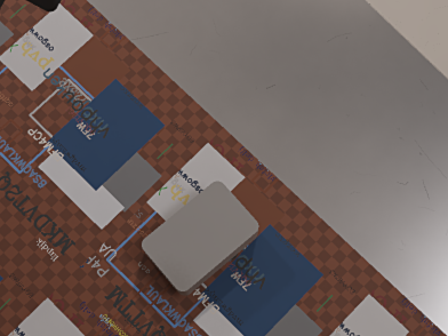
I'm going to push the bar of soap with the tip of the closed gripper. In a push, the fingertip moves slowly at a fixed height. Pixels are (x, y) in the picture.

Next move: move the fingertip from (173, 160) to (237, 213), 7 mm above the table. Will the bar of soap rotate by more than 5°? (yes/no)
yes
